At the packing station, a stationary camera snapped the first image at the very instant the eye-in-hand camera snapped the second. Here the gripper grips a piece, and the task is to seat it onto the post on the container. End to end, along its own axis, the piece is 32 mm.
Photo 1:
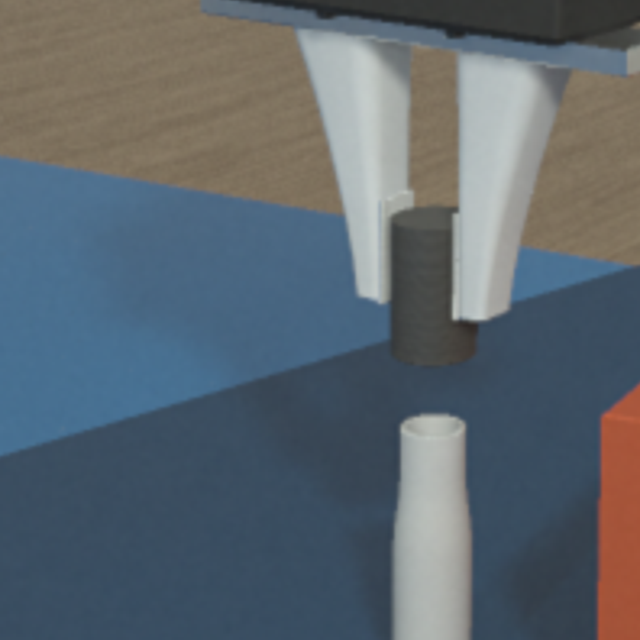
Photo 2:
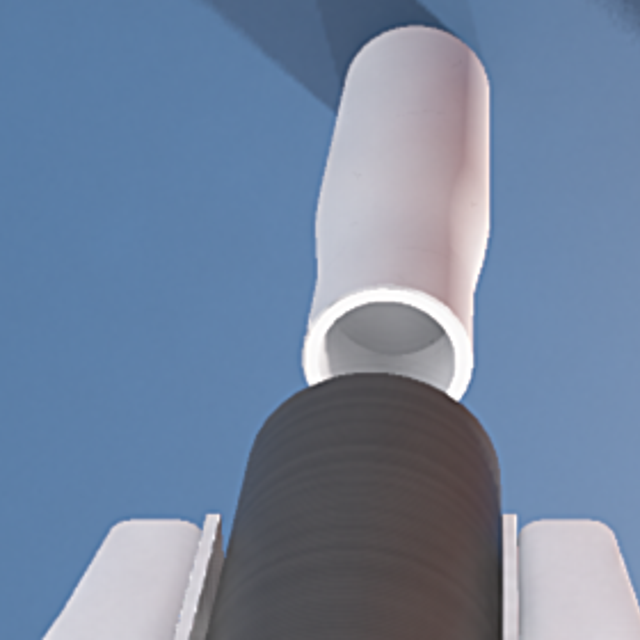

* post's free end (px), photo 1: (433, 425)
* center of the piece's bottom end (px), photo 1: (433, 352)
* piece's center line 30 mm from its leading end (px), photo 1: (434, 224)
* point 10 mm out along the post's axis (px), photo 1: (433, 383)
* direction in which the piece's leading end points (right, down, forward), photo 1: [-0.04, 0.98, 0.20]
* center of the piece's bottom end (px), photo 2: (374, 479)
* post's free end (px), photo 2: (387, 361)
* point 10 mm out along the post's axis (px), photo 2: (379, 426)
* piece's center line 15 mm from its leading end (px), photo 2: (359, 610)
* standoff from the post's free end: 1.75 cm
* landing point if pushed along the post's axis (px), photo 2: (387, 361)
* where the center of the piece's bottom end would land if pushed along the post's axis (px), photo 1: (433, 425)
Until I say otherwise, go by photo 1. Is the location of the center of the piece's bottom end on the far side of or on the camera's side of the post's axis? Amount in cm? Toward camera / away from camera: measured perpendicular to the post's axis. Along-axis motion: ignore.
0.00 cm
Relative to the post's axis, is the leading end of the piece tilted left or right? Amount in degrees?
0 deg
